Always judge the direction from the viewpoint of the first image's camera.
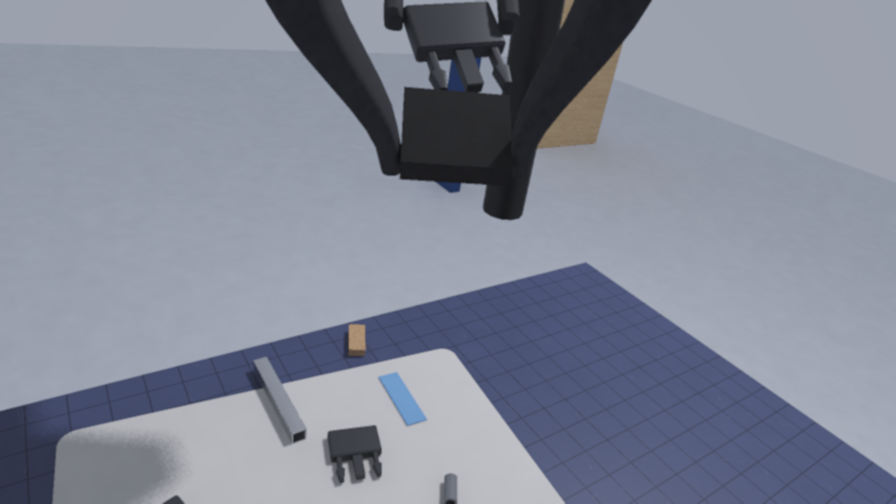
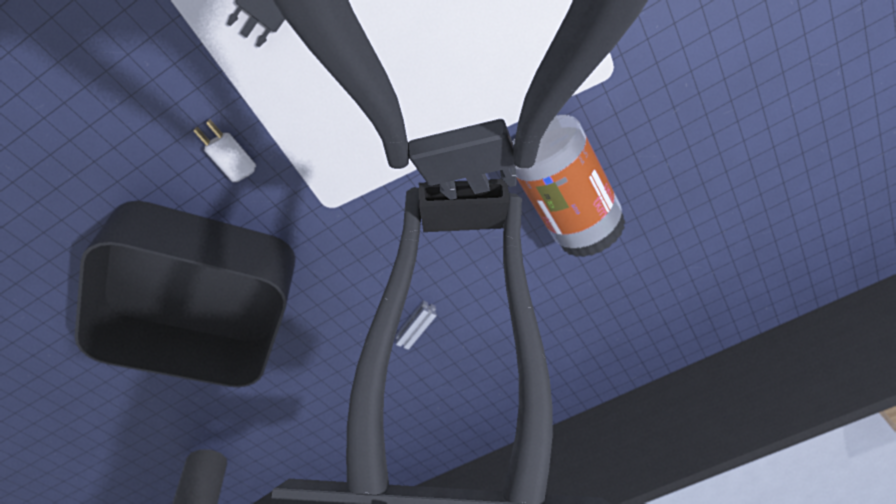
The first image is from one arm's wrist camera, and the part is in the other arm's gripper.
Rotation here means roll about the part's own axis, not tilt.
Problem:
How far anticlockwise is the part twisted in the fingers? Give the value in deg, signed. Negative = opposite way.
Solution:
-6.3
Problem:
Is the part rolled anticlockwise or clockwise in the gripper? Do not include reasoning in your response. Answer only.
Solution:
clockwise
